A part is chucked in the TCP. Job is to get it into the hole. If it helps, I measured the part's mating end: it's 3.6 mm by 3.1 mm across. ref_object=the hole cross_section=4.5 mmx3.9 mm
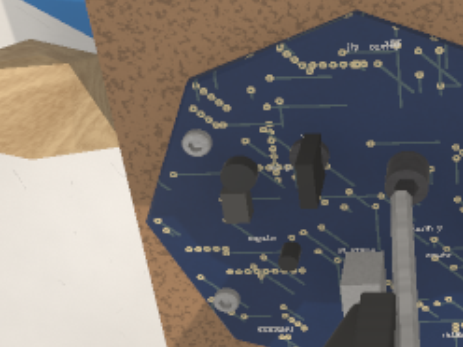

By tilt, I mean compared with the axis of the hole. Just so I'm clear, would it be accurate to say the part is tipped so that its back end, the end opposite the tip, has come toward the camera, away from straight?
No
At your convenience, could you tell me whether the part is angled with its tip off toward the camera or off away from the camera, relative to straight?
Toward
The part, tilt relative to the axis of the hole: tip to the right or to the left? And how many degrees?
6 degrees left
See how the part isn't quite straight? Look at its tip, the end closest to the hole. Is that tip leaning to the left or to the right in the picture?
Left
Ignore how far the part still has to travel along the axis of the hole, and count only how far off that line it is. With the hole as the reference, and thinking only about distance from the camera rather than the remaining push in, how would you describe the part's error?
Further from the camera than the target
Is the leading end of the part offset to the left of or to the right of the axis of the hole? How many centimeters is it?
0.09 cm left
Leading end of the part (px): (401, 196)
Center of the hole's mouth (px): (406, 187)
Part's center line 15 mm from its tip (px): (404, 268)
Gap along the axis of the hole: 0.04 cm
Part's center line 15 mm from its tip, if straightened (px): (394, 260)
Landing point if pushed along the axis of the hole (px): (401, 194)
